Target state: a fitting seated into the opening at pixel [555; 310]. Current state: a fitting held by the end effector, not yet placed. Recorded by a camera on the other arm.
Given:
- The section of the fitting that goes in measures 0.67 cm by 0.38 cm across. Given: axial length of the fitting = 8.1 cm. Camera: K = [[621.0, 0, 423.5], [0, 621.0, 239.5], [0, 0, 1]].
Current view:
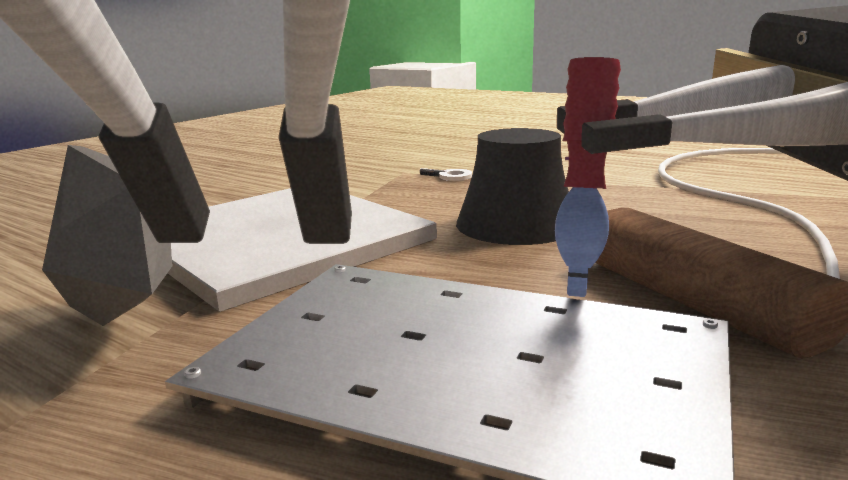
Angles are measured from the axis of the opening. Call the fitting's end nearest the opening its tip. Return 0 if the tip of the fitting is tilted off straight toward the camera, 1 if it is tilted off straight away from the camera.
0
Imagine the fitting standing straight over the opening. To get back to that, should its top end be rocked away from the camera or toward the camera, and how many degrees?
Toward the camera, 13.9 degrees.
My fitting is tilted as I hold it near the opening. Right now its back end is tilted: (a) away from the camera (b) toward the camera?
a
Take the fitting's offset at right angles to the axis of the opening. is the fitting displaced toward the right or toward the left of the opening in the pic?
toward the right
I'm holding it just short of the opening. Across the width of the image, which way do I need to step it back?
To the left.
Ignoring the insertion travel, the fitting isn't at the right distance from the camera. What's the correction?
Bring it closer to the camera.
